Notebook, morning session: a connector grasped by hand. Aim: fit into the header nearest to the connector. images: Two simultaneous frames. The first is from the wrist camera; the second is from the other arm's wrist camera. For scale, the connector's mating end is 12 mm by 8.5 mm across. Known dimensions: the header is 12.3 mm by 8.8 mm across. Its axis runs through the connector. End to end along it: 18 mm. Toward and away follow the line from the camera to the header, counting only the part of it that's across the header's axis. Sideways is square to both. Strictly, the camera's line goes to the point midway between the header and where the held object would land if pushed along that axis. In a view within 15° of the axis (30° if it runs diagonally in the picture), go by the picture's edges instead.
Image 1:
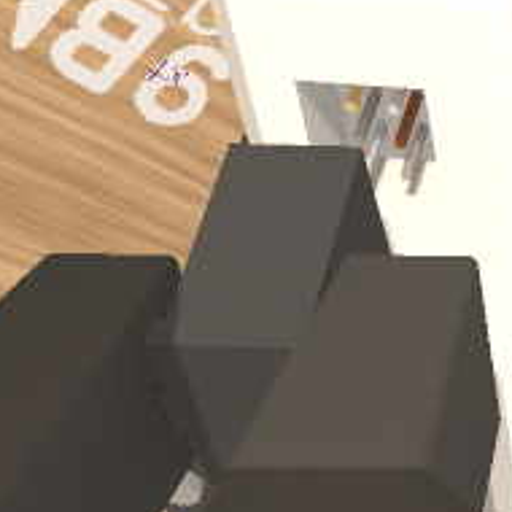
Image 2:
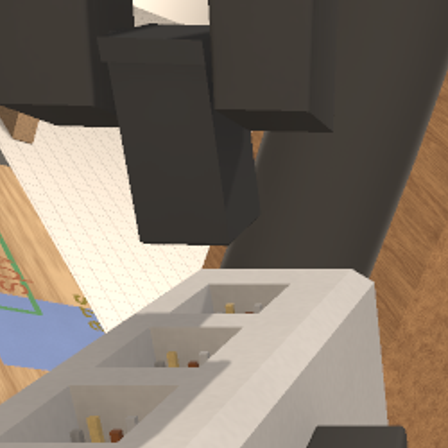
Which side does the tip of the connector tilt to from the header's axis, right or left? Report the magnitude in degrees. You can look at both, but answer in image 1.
left, 3°

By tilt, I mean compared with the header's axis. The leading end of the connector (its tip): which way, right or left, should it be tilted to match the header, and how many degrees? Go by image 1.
Right, 3°

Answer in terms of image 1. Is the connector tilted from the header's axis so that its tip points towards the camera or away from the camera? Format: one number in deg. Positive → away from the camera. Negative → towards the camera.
-2

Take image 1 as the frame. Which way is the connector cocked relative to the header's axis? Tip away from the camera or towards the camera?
towards

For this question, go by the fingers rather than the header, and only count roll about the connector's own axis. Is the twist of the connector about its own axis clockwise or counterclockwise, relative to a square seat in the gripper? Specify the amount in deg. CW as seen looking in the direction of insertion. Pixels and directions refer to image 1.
clockwise, 2°

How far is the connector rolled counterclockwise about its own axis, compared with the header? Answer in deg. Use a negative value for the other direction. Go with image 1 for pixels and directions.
2

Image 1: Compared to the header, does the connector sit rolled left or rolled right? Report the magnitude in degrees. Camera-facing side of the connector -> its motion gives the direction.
left, 2°

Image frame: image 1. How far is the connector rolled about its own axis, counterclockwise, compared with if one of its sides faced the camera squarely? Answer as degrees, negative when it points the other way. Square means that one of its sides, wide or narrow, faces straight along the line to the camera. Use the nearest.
24
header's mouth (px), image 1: (373, 156)
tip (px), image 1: (318, 209)
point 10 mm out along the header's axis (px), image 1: (338, 252)
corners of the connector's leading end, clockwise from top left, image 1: (230, 140), (362, 143), (398, 272), (277, 269)
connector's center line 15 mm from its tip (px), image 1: (266, 379)
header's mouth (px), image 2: (232, 297)
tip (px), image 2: (203, 230)
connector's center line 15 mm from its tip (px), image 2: (179, 69)
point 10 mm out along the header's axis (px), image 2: (216, 197)
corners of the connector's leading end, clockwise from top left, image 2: (140, 244), (179, 214), (261, 216), (230, 246)
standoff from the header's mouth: 6.7 mm
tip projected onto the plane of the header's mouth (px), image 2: (214, 296)
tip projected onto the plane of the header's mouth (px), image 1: (342, 146)
